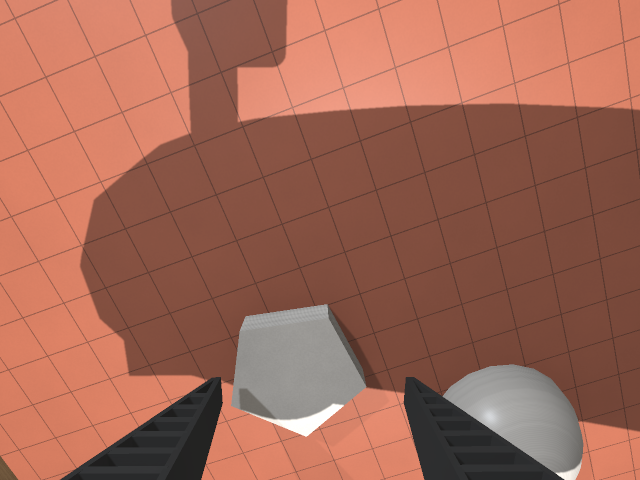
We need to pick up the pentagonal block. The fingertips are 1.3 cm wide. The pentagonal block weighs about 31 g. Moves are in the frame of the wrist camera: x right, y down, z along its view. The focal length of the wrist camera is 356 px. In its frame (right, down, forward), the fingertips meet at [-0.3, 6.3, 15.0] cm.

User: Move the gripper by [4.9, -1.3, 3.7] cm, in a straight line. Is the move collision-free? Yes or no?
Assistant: No

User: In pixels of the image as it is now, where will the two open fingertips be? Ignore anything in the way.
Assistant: [335, 335] and [481, 335]

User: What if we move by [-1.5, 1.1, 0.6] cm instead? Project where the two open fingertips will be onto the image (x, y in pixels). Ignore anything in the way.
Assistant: [191, 409] and [367, 408]

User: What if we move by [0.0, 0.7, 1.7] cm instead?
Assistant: [231, 390] and [396, 390]

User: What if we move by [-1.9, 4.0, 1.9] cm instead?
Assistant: [191, 459] and [354, 458]

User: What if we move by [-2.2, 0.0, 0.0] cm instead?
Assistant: [169, 390] and [352, 390]

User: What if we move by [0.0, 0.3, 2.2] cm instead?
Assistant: [234, 376] and [393, 376]
